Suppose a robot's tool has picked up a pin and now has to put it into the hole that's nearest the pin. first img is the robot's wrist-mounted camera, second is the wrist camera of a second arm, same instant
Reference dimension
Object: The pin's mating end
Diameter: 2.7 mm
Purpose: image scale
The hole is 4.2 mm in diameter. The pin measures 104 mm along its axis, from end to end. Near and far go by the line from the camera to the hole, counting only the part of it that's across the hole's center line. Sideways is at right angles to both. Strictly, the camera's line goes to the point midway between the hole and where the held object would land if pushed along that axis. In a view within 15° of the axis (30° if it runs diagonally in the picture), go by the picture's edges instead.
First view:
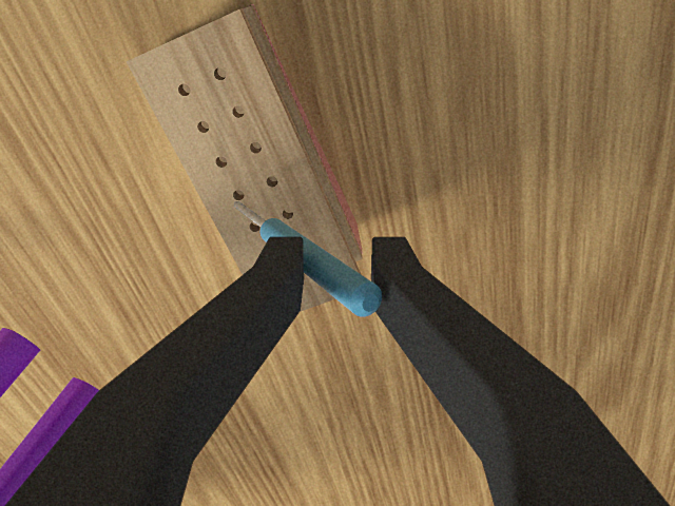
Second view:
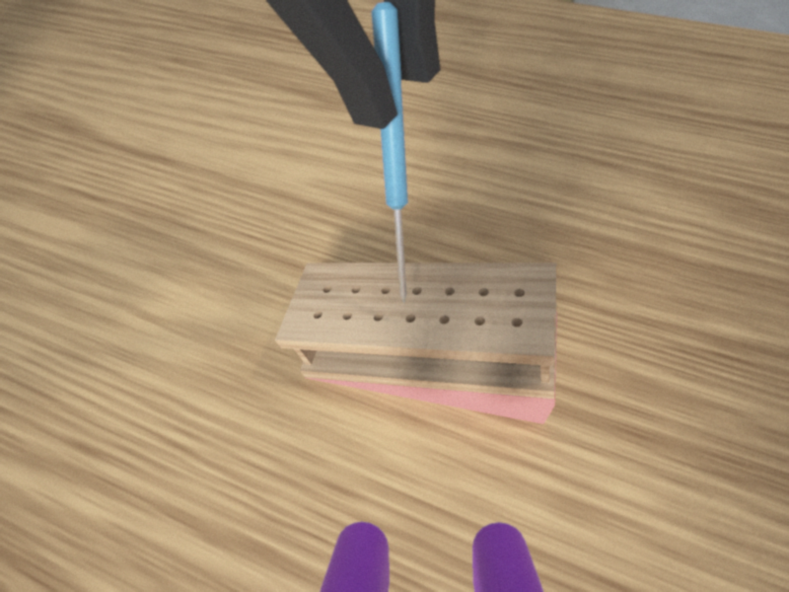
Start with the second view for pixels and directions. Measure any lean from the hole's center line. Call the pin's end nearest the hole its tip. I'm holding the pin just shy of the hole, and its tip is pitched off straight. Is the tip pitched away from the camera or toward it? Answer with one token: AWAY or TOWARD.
TOWARD
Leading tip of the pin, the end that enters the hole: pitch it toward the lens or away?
Away
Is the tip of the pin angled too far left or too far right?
Too far left
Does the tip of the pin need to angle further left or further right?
Further right
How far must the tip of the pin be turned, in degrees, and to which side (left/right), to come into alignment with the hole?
16 degrees, right
